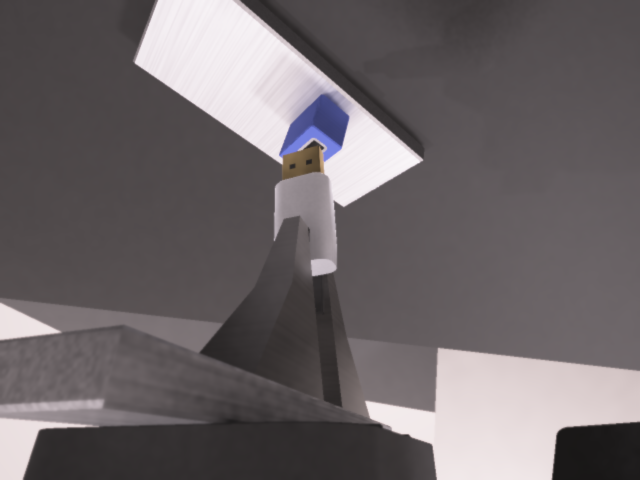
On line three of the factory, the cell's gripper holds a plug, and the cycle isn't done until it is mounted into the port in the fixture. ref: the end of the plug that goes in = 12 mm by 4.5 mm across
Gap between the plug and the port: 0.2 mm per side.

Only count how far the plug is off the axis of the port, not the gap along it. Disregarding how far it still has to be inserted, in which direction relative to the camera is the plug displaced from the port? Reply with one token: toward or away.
toward

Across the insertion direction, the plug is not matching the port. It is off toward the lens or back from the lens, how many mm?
Toward the lens, 12.4 mm.

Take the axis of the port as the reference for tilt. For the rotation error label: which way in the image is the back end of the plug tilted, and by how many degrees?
Right, 14.7°

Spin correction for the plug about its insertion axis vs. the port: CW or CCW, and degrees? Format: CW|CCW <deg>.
CCW 33.0

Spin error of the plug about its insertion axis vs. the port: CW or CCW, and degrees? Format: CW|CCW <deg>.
CW 33.0
